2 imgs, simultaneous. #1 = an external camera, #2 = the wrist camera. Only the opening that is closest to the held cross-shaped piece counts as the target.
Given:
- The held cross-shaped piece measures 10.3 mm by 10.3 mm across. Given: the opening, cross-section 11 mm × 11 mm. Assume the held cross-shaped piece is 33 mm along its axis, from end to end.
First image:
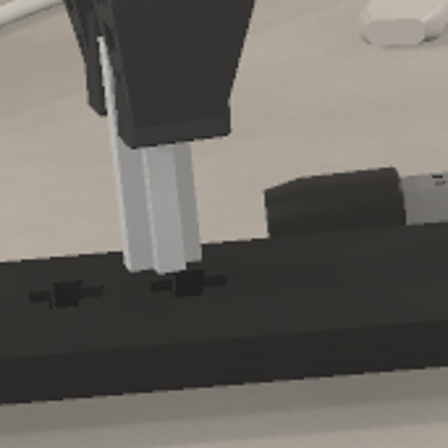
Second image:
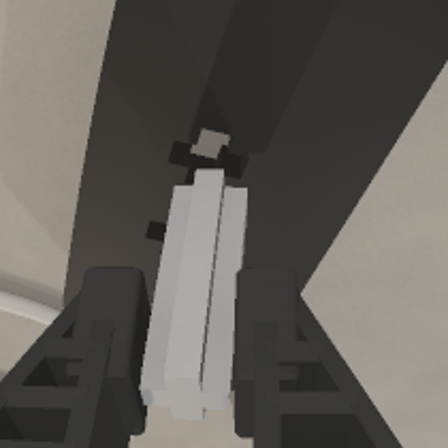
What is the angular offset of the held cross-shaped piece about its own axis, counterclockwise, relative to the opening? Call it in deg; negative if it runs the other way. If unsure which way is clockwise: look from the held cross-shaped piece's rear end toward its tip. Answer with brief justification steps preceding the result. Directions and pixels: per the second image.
Across its tip, its midline runs from (175, 194) to (247, 197)
Matched to the opening, that would run from (176, 187) to (246, 204)
So it's rolled about 17° counterclockwise
Final answer: 17
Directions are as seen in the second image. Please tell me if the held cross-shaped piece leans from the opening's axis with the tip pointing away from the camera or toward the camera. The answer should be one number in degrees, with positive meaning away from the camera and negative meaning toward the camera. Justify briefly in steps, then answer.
Tip at (211, 196)
30 mm back along its center line: (187, 380)
If it were straight, that would be at (196, 382)
The difference has a component of 1.1 px toward the camera
At about 4.11 px/mm, that's 1.1 / 4.11 = 0.3 mm
Its rear end leans asin(0.3 / 30) = 1° that way, so its tip points away from the camera
Final answer: 1
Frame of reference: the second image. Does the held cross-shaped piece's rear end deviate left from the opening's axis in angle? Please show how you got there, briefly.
Tip at (211, 196)
30 mm back along its center line: (187, 380)
If it were straight, that would be at (196, 382)
The difference has a component of 9.1 px left
At about 8.6 px/mm, that's 9.1 / 8.6 = 1.1 mm
Its rear end leans asin(1.1 / 30) = 2° that way, so its tip points right
Final answer: yes
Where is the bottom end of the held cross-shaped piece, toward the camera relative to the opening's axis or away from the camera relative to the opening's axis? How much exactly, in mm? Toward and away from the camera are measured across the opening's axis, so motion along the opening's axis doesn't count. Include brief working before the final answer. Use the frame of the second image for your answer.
The second image: tip at (211, 196), opening at (208, 160)
The first image: tip at (163, 262), opening at (187, 283)
Let g be the gap along the axis, d the offset away from the second image's camera, and s the offset to the right in the second image
s ≈ 1.0 mm
In the second image it looks 5.0 mm out along the axis: 0.68 g + 0.73 d - 0.01 s = 5.0
In the first image it looks 3.3 mm out along the axis: 0.95 g - 0.04 d - 0.32 s = 3.3
Solving: g = 3.9 mm, d = 3.2 mm
Final answer: away, 3.2 mm
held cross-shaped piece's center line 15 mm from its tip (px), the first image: (152, 158)
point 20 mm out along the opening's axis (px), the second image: (197, 270)
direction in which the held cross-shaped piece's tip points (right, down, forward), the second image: [0.05, -0.82, 0.57]
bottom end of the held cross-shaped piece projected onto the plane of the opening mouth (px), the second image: (213, 176)
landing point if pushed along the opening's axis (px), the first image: (166, 289)
